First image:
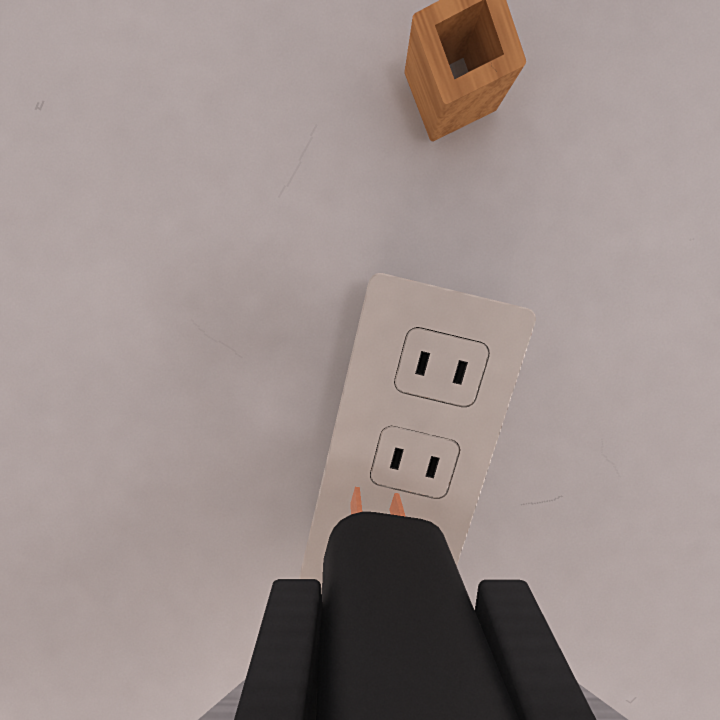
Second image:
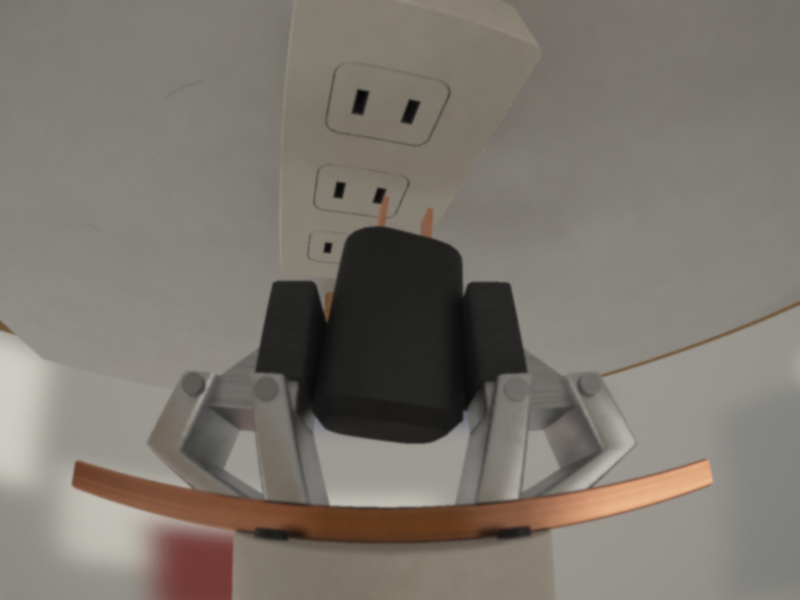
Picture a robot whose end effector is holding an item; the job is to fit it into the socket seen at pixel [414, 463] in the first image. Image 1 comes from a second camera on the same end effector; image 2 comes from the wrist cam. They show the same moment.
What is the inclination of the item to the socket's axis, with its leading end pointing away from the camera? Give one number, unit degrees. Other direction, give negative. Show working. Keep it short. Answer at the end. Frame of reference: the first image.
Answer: If it were straight, the item would be seen about 33° from end-on
It's seen about 41° from end-on
Its tail end leans 41 - 33 = 8° away from the camera, so its leading end points toward the camera
Final answer: -8
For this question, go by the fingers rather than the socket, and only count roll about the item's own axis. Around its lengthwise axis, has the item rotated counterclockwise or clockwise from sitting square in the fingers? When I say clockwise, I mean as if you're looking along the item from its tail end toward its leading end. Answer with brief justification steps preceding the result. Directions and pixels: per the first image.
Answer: Across its leading end, its midline runs from (352, 494) to (396, 500)
Square in the fingers, that would run from (352, 498) to (397, 496)
So it's rolled about 14° clockwise
Final answer: clockwise
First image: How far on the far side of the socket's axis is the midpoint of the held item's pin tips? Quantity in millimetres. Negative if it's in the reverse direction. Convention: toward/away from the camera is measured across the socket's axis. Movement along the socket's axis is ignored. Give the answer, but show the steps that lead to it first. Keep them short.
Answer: The first image: leading end at (374, 497), socket at (414, 463)
The second image: leading end at (405, 209), socket at (359, 193)
Let g be the gap along the axis, d the offset away from the first image's camera, and s the offset to the right in the first image
s ≈ -14.7 mm
In the first image it looks 6.6 mm out along the axis: 0.47 g + 0.87 d + 0.12 s = 6.6
In the second image it looks 3.7 mm out along the axis: 0.76 g - 0.63 d + 0.17 s = 3.7
Solving: g = 11.1 mm, d = 3.6 mm
Final answer: 3.6
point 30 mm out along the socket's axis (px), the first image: (432, 520)
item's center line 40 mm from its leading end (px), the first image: (399, 647)
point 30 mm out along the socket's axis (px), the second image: (355, 277)
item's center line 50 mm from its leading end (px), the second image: (388, 377)
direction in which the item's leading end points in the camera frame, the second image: [0.06, -0.84, 0.54]
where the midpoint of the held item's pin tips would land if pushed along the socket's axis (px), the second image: (404, 180)
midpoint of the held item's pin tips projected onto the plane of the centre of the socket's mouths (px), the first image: (374, 478)
